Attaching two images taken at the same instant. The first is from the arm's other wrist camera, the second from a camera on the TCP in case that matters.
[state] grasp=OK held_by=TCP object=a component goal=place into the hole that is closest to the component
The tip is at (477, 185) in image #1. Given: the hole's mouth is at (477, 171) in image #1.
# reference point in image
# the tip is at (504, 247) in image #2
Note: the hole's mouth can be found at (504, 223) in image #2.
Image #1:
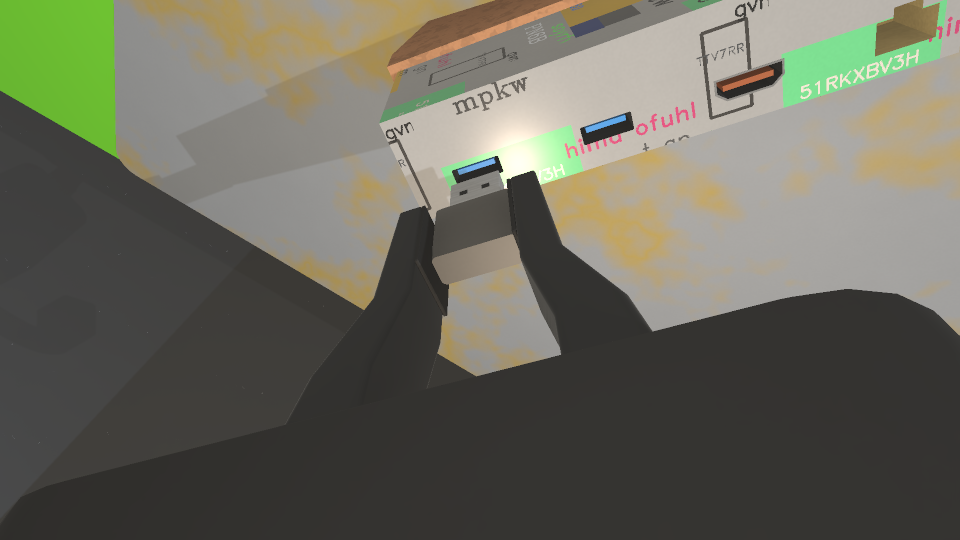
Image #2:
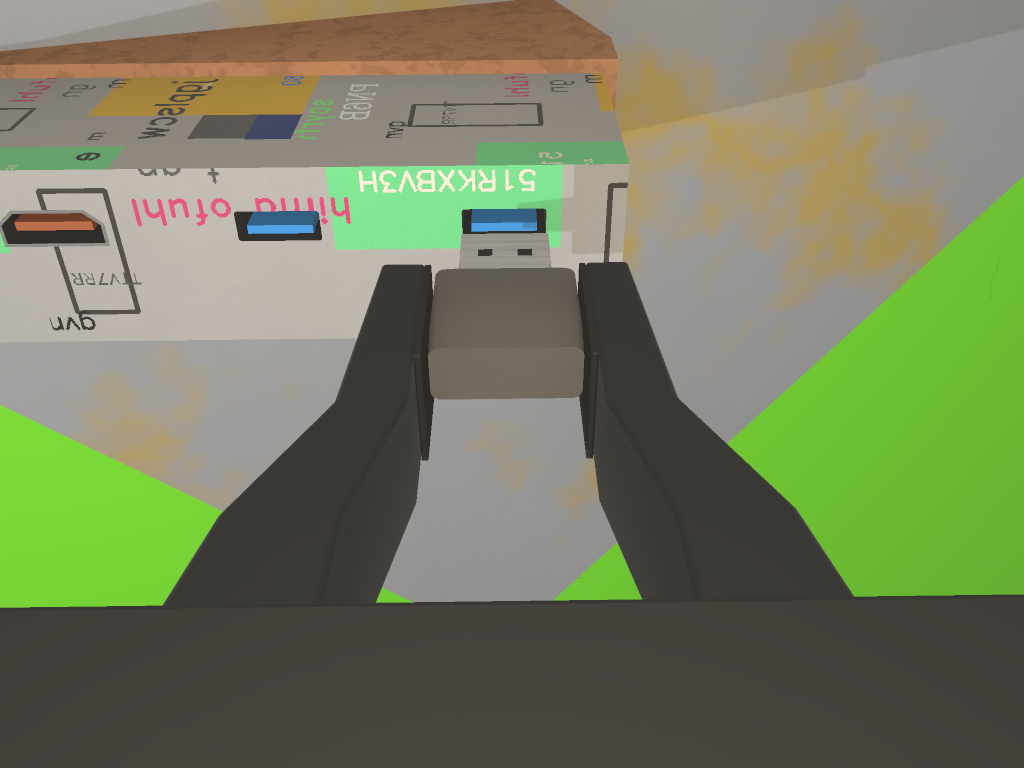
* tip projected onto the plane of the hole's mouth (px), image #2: (504, 223)
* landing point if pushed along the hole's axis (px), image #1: (477, 171)
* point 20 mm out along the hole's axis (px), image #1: (478, 212)
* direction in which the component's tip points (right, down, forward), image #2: [-0.01, -0.59, 0.81]
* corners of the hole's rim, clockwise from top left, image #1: (451, 170), (497, 155), (503, 171), (458, 186)
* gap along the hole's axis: 7.3 mm
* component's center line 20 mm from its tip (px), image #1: (478, 231)
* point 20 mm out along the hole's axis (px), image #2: (504, 294)
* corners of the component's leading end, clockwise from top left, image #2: (461, 233), (548, 232), (547, 261), (462, 262)
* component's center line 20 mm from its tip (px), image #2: (505, 324)

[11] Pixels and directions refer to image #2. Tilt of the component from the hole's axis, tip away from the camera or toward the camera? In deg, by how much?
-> 0°

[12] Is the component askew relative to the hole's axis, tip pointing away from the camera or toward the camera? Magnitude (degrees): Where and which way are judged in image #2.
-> 0°

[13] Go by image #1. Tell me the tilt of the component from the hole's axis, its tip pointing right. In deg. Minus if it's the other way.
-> 0
